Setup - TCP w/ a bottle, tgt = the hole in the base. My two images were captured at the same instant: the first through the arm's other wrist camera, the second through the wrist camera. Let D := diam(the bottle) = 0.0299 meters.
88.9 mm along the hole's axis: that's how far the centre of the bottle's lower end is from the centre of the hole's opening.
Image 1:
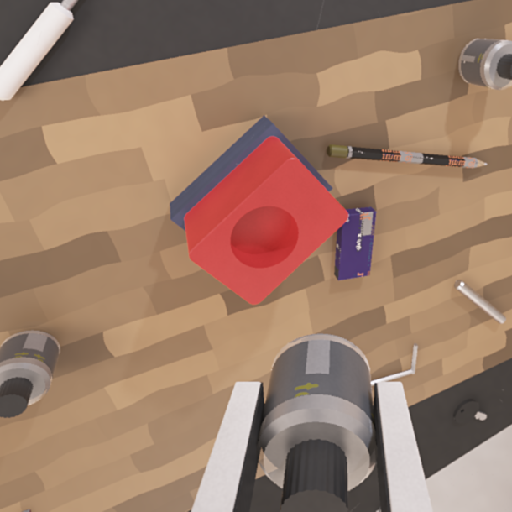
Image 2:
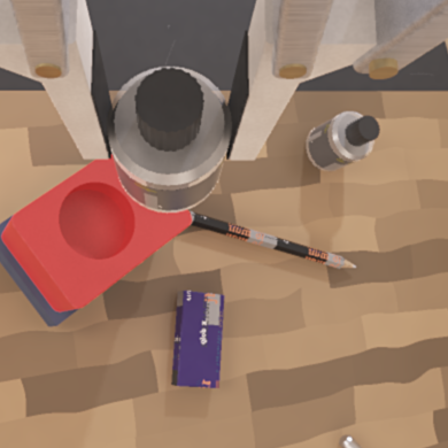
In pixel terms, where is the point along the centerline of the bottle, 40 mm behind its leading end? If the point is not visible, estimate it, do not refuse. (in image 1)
(314, 502)

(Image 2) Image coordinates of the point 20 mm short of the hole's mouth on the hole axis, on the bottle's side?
(110, 211)

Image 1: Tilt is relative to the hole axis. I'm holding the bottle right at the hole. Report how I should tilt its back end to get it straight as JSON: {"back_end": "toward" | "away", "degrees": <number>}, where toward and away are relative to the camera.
{"back_end": "away", "degrees": 9}

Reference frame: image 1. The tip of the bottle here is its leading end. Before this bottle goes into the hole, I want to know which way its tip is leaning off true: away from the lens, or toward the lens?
Away from the lens

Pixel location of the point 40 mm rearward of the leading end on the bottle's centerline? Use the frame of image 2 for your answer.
(169, 104)

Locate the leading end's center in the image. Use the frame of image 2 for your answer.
(168, 163)

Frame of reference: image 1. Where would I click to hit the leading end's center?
(321, 369)

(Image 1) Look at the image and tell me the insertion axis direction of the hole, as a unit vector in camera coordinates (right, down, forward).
[-0.36, -0.35, 0.86]

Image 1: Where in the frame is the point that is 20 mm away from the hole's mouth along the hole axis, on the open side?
(275, 258)

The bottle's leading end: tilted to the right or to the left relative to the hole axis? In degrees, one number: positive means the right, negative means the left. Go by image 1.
19

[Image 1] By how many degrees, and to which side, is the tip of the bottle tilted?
19° to the right

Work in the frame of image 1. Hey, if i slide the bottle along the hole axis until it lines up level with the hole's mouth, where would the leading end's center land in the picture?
(261, 238)

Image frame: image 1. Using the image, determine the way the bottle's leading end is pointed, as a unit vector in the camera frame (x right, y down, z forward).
[0.00, -0.35, 0.94]

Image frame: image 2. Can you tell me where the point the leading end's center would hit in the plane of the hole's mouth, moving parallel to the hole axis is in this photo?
(93, 220)

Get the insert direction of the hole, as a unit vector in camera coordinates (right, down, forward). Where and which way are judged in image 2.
[-0.34, 0.12, 0.93]

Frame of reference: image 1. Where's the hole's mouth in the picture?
(265, 237)

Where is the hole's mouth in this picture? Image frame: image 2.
(97, 220)
